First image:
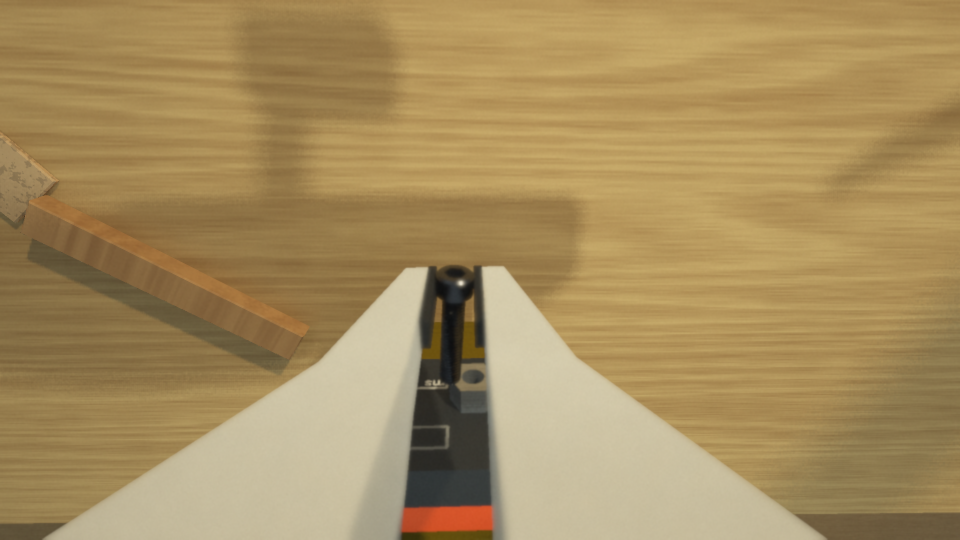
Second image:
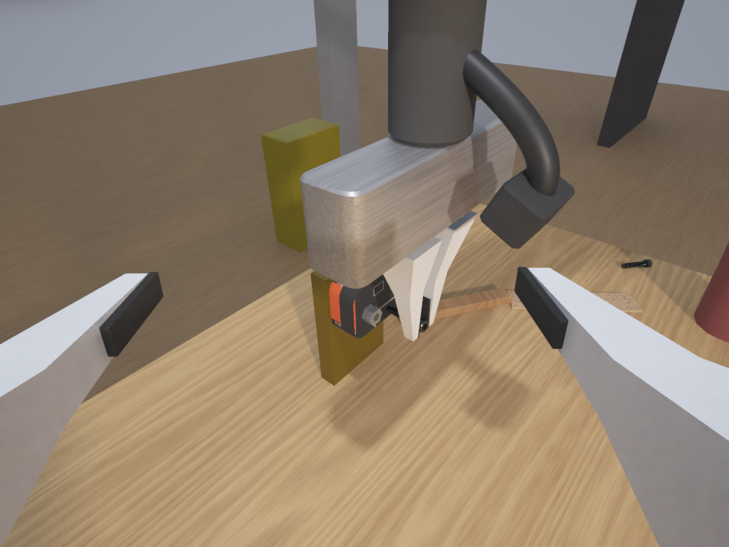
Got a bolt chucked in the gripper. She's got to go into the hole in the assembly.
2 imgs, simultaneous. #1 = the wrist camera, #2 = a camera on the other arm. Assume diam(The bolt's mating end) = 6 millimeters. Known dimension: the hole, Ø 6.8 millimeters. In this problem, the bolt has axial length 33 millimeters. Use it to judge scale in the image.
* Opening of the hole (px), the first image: [473, 376]
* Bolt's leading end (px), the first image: [450, 377]
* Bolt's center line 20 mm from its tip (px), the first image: [453, 318]
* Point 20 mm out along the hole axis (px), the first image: [472, 319]
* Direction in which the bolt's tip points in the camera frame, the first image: [-0.07, 0.87, 0.49]
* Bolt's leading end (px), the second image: [388, 308]
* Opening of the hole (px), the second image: [376, 317]
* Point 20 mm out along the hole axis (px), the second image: [398, 328]
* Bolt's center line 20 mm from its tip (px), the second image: [409, 318]
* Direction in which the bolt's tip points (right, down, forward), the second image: [-0.71, -0.34, 0.62]
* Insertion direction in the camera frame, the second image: [-0.76, -0.36, 0.54]
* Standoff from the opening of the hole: 6.2 mm
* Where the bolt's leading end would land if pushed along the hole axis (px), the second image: [381, 304]
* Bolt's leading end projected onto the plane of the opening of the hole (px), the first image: [450, 395]
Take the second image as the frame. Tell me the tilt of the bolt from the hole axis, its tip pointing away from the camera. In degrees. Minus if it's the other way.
5
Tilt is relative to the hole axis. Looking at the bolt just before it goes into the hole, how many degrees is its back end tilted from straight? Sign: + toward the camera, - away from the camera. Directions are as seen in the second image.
+5°
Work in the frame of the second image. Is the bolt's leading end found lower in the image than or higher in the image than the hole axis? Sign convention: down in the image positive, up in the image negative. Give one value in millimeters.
-10.1
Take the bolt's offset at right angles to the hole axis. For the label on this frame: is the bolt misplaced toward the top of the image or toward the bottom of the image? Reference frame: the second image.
Top
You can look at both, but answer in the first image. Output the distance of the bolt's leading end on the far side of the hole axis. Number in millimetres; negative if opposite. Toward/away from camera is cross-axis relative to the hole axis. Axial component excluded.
-7.8
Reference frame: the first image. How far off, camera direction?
7.8 mm too close to the camera.
